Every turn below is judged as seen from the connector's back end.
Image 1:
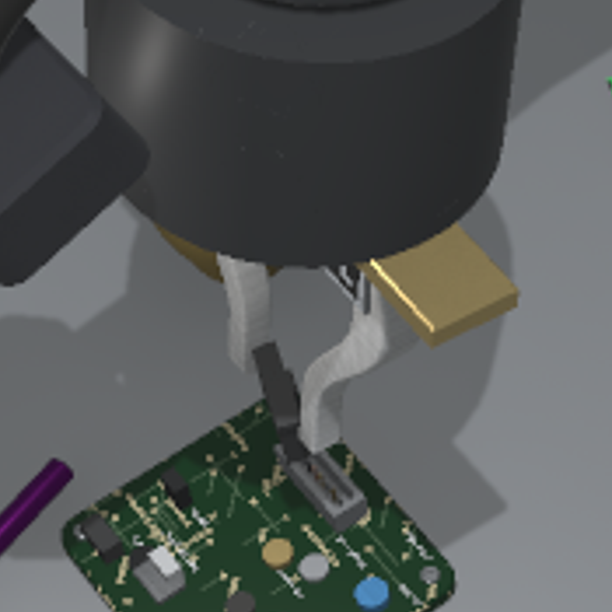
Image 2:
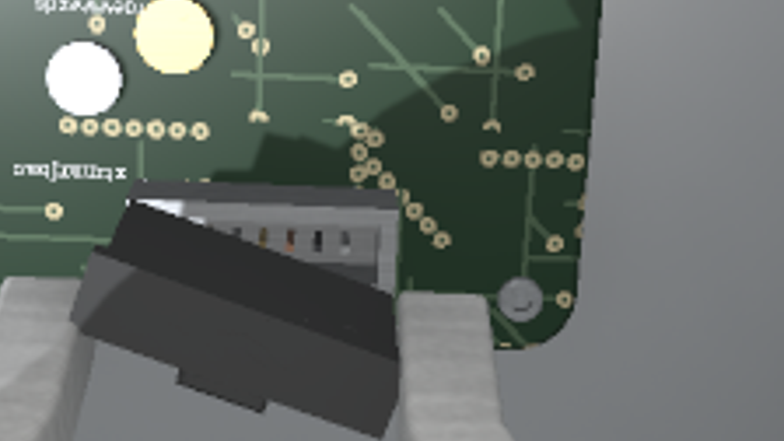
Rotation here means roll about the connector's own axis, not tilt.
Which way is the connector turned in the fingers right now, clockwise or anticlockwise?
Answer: clockwise
